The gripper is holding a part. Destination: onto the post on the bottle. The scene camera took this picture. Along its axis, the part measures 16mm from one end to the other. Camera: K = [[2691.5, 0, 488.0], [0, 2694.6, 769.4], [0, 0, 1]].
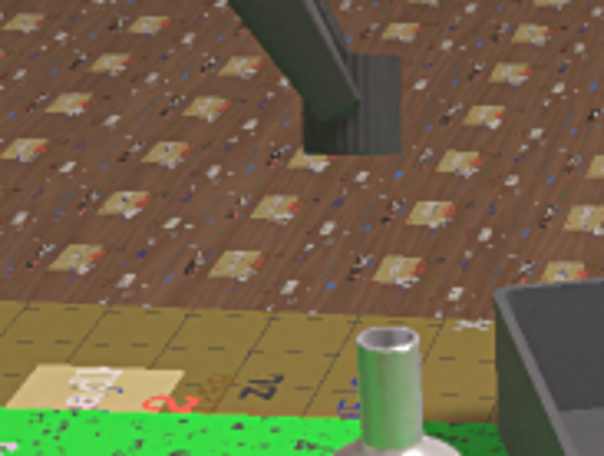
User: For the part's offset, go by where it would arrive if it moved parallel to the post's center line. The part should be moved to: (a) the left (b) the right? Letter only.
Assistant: b

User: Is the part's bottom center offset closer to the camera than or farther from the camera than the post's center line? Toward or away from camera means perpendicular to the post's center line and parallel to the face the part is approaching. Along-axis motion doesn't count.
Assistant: farther

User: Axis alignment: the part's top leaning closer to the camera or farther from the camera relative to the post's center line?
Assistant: farther
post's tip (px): [387, 337]
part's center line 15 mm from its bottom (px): [350, 63]
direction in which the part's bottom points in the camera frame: [0.01, 0.98, 0.20]
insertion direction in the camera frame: [0.03, 0.86, 0.52]
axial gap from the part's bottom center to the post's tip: 30.3 mm
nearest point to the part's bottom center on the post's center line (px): [379, 169]
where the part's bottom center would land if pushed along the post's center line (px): [361, 320]
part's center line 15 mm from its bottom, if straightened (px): [347, 67]
